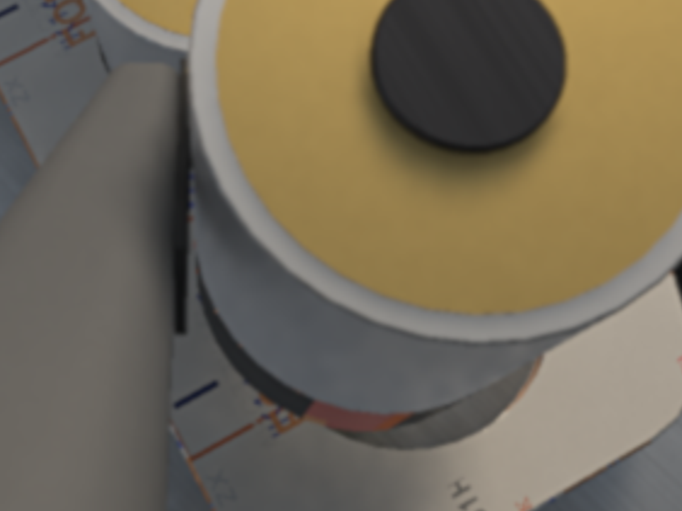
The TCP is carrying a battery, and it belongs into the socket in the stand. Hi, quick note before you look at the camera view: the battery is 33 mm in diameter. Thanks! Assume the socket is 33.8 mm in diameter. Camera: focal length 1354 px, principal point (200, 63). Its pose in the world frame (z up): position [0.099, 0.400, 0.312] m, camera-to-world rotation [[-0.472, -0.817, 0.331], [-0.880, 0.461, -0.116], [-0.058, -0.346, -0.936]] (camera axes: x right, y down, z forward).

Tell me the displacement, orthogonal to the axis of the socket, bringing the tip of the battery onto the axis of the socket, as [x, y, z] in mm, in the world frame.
[-2.8, -4.6, 0.0]
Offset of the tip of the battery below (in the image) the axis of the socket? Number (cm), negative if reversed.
-0.03
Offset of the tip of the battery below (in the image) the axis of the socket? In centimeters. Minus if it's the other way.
-0.03
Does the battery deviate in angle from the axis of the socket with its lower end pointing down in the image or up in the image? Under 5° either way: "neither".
neither
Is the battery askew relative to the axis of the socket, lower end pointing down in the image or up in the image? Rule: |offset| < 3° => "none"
none
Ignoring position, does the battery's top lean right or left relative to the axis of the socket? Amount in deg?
3° right
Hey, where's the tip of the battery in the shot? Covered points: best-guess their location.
(357, 263)
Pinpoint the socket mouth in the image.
(400, 292)
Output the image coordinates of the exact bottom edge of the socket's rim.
(408, 450)
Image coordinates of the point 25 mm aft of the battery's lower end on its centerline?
(388, 206)
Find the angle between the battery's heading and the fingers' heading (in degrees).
60
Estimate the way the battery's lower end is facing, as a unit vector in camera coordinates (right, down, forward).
[0.01, 0.33, 0.94]
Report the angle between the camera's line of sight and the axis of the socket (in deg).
12
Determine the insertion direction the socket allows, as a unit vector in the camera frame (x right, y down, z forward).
[0.06, 0.35, 0.94]
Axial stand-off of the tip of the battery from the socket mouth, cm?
Unclear when looking along the axis: probably 0.40 to 2.10 cm. A side view would settle it.
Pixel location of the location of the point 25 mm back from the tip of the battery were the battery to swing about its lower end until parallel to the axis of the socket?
(373, 202)
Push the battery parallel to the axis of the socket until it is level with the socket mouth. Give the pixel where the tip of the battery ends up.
(351, 290)
